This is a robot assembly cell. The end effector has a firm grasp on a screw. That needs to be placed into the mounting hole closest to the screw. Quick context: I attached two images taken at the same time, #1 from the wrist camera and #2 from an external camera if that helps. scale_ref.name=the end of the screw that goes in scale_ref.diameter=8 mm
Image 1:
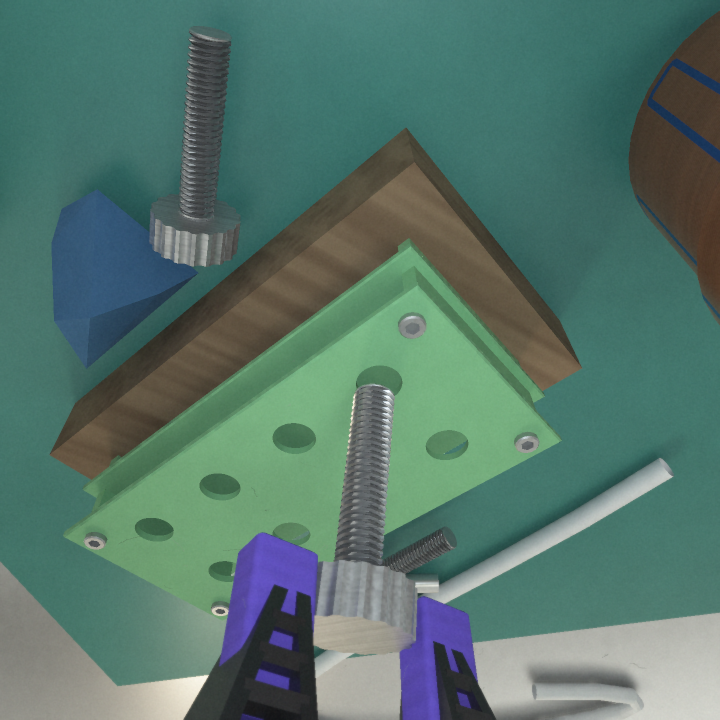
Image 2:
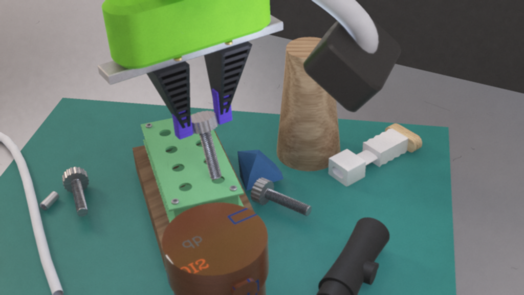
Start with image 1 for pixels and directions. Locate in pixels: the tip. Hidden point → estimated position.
(374, 394)
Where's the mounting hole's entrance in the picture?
(379, 383)
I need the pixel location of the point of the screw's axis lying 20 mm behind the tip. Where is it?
(365, 488)
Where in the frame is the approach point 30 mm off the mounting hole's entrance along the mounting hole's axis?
(387, 508)
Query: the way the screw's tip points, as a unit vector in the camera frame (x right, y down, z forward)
[0.09, -0.77, 0.63]
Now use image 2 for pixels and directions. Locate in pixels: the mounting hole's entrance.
(218, 179)
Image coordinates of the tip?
(216, 176)
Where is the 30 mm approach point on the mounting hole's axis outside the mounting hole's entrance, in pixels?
(214, 143)
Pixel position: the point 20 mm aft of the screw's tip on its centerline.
(209, 150)
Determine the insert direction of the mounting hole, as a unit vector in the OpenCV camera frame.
[0.03, 0.81, 0.58]
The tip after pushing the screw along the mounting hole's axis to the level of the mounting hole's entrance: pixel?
(216, 178)
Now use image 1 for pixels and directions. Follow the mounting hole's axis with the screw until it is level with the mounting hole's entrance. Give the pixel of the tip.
(374, 390)
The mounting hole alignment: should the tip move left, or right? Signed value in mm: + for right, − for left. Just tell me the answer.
1
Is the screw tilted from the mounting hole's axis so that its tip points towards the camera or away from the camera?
towards
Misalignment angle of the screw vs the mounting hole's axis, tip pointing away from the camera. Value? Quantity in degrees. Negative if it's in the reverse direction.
-13
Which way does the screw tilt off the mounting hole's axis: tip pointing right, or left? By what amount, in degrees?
right, 7 deg
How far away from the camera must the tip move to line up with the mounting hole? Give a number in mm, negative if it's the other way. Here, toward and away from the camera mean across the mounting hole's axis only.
-2
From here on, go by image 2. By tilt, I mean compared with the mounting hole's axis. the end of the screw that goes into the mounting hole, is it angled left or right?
right
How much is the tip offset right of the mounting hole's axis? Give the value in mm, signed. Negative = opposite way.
-1
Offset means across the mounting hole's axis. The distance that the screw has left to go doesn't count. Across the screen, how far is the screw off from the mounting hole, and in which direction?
1 mm to the left
